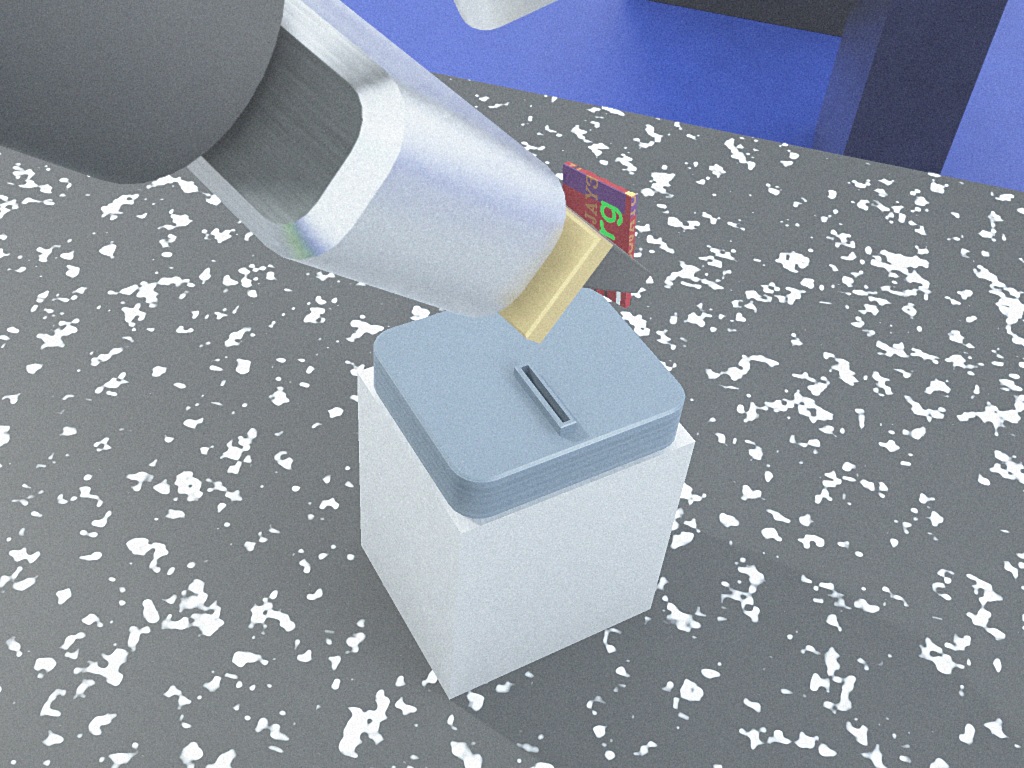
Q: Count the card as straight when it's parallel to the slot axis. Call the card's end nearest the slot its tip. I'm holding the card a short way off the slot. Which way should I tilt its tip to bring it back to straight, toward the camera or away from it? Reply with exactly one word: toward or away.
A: away
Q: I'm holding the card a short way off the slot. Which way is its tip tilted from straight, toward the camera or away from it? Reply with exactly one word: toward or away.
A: toward
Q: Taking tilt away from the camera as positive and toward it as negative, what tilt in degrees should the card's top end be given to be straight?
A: -8°
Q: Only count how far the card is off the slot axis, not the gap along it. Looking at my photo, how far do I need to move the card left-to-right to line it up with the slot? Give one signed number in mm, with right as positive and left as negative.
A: -9.5 mm
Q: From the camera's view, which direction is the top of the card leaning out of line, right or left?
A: Left
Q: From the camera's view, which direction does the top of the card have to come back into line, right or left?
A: Right
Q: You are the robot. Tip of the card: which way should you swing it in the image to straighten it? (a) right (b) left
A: b
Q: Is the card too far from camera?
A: No
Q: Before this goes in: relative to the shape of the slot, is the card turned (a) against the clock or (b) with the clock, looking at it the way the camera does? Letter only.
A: a
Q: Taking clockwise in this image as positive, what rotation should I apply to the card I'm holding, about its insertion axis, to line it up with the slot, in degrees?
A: +12°
